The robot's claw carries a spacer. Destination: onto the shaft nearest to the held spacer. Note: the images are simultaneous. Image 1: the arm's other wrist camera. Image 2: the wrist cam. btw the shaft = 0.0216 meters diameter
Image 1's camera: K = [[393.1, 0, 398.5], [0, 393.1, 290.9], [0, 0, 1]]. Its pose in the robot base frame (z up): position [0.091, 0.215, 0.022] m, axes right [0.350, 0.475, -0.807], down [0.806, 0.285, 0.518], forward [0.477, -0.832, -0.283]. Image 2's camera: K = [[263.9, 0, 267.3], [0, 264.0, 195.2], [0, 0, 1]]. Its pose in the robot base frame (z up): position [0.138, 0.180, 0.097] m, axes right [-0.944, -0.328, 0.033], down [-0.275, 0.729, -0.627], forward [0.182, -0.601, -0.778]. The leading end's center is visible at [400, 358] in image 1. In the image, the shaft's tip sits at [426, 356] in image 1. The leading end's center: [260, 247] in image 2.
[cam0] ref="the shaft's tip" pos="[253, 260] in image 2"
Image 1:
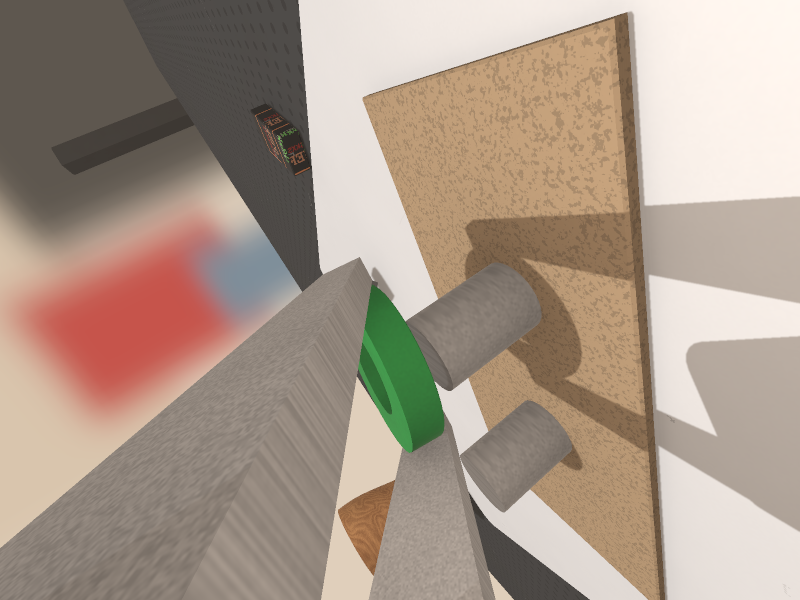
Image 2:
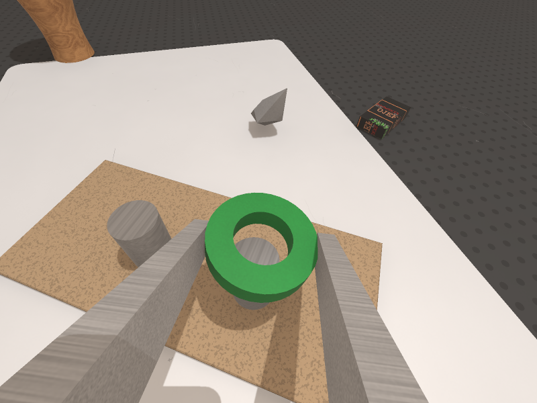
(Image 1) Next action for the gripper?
Tilt the spacer's back end 8° toward the bottom of the picture, pivoting on its leading end. Shift the spacer 3 mm toward the bottom of the picture and 2 mm toward the viewer. Then slide it straight on.
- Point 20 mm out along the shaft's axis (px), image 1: [363, 401]
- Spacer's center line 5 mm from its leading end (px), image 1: [383, 367]
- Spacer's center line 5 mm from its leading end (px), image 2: [262, 241]
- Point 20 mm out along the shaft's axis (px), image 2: [252, 235]
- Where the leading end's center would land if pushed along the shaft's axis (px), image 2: [259, 254]
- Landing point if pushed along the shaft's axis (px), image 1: [417, 346]
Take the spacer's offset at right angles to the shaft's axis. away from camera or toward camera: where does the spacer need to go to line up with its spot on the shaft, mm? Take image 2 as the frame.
toward camera, 3 mm
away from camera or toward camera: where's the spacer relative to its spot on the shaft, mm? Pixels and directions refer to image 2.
away from camera, 3 mm
